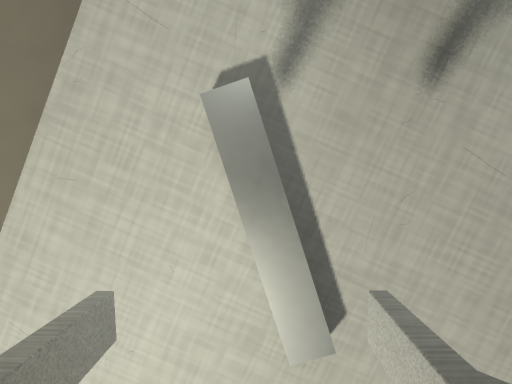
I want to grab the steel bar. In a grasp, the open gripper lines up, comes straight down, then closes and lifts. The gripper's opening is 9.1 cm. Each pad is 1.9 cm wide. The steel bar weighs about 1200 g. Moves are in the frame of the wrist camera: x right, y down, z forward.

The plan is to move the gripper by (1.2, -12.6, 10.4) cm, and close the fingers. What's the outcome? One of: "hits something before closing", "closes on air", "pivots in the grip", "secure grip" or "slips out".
slips out
